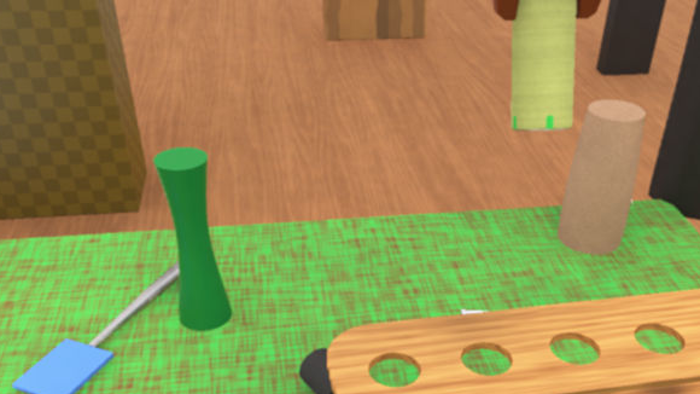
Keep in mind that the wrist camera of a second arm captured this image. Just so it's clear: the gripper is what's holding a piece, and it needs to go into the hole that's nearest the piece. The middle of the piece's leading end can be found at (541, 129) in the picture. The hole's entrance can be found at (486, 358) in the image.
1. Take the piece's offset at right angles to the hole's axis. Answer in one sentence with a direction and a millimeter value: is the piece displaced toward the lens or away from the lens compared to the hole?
It is displaced 1.5 mm away from the lens.
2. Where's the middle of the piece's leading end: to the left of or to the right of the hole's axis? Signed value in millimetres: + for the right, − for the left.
+5.4
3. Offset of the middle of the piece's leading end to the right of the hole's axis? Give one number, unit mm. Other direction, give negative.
+5.4
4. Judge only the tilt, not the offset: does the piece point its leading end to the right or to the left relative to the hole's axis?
Right
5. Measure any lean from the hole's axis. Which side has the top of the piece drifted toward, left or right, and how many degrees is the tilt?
Left, 7.7°
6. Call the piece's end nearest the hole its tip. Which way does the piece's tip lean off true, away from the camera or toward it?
Toward
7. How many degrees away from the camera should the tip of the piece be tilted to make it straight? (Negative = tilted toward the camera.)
19.5°
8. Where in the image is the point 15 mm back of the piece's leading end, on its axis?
(542, 62)
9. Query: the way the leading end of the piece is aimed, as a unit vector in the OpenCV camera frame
[0.04, 0.95, 0.30]
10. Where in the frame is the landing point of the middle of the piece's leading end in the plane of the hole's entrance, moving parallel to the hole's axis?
(505, 358)
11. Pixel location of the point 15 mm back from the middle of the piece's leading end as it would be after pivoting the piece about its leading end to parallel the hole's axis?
(551, 65)
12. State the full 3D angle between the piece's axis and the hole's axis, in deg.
20.9°
